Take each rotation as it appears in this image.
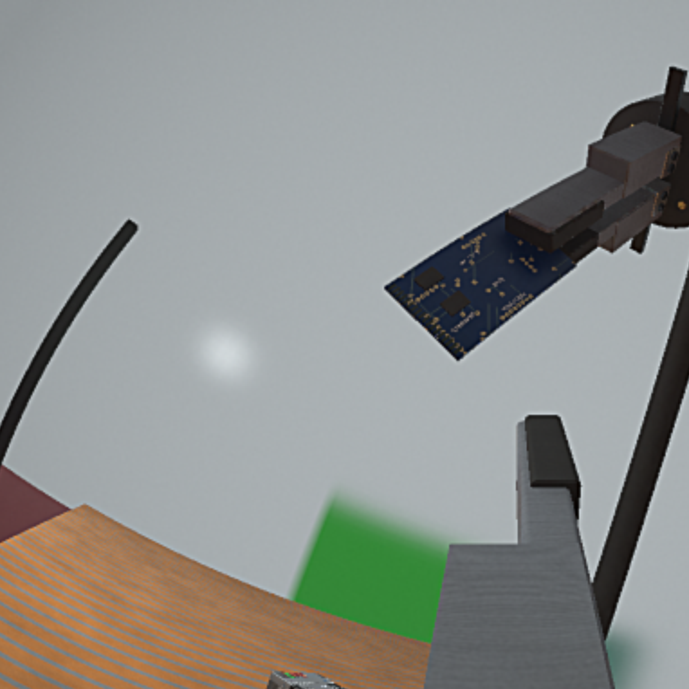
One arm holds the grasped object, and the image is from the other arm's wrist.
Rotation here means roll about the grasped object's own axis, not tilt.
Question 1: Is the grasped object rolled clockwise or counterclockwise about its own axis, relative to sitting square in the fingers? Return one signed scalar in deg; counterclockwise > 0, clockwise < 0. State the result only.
-18
